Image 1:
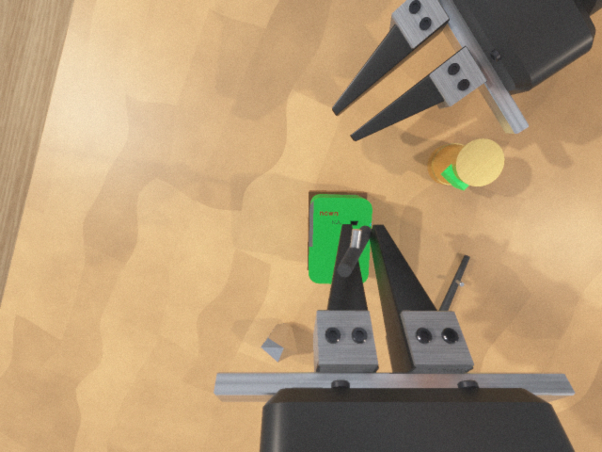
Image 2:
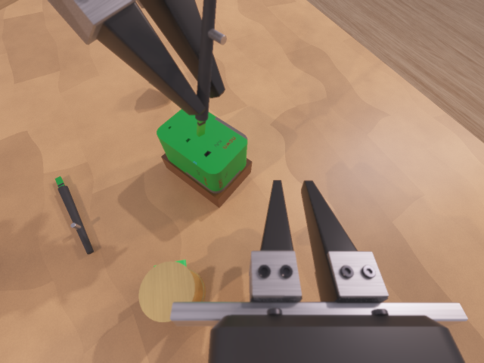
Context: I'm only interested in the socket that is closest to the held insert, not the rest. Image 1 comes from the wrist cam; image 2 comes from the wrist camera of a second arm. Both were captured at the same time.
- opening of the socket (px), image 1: (354, 223)
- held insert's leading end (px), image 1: (367, 228)
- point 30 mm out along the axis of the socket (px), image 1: (362, 233)
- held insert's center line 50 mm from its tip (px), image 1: (353, 252)
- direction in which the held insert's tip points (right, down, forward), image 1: [0.31, -0.17, 0.94]
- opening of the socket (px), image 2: (207, 153)
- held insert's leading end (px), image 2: (200, 134)
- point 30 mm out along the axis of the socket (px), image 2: (201, 120)
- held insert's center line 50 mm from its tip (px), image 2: (207, 29)
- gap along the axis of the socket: 23.6 mm
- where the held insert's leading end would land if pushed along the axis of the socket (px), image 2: (205, 158)
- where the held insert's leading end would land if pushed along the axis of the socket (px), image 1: (360, 220)

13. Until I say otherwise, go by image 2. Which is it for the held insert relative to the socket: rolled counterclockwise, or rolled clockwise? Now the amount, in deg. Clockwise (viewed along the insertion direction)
Can't tell exactly from this view: somewhere between 16° clockwise and 17° counterclockwise. A closer look or another angle would help.

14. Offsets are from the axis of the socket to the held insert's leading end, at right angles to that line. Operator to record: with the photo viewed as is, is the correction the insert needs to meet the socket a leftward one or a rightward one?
Rightward

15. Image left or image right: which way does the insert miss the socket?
Image left

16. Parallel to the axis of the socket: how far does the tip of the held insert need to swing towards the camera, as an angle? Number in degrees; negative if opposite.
-9

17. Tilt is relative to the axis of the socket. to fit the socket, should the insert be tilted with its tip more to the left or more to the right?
right

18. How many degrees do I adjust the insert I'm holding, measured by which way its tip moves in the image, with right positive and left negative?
12°

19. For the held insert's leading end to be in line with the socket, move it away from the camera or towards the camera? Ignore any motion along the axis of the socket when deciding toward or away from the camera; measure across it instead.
away

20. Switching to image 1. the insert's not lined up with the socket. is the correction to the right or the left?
to the left

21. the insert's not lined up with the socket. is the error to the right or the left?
to the right

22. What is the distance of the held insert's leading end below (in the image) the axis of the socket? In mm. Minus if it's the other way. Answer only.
-1.6

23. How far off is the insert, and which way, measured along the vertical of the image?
1.6 mm toward the top
